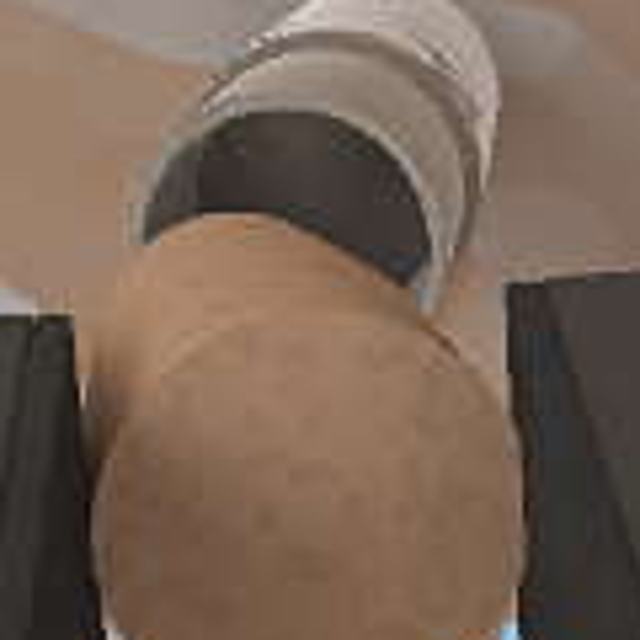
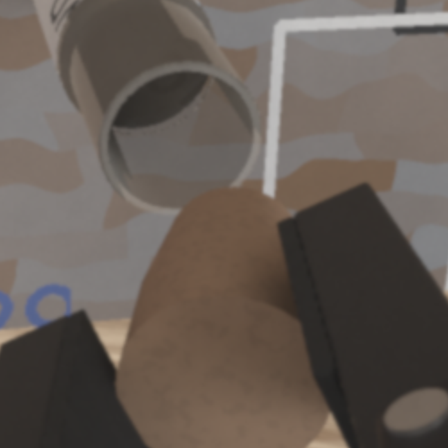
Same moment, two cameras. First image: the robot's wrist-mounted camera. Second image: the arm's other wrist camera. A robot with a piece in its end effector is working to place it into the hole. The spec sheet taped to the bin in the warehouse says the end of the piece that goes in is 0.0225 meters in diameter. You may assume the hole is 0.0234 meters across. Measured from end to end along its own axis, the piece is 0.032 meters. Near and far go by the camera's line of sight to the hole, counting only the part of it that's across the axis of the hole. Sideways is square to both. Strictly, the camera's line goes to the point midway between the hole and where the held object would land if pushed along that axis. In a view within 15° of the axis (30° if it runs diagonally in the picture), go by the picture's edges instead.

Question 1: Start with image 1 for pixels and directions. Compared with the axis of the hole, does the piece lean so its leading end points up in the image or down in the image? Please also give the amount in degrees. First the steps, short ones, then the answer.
Leading end at (231, 340)
30 mm back along its center line: (307, 511)
If it were straight, that would be at (160, 458)
The difference has a component of 51.9 px down in the image
At about 18.01 px/mm, that's 51.9 / 18.01 = 2.9 mm
Its back end leans asin(2.9 / 30) = 6° that way, so its leading end points up in the image
So: up, 6°
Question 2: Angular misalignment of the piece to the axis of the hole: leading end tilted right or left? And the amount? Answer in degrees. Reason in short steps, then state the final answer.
Leading end at (231, 340)
30 mm back along its center line: (307, 511)
If it were straight, that would be at (160, 458)
The difference has a component of 144.5 px right
At about 18.41 px/mm, that's 144.5 / 18.41 = 7.8 mm
Its back end leans asin(7.8 / 30) = 15° that way, so its leading end points left
So: left, 15°
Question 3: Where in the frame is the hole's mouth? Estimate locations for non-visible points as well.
(284, 252)
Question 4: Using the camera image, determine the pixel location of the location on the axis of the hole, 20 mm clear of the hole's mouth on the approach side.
(255, 300)
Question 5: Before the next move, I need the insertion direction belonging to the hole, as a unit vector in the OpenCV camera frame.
[0.17, -0.13, 0.98]
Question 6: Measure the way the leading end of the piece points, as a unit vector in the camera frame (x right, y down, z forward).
[-0.10, -0.23, 0.97]
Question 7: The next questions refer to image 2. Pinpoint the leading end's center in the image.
(234, 246)
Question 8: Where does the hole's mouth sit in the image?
(181, 141)
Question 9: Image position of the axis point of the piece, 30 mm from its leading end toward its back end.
(225, 378)
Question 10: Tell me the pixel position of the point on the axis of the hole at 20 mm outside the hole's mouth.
(210, 198)
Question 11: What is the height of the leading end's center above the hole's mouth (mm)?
34.3 mm
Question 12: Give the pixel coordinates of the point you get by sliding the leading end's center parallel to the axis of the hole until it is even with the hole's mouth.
(180, 142)
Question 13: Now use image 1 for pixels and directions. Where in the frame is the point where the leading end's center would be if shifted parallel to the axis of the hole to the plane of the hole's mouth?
(286, 250)
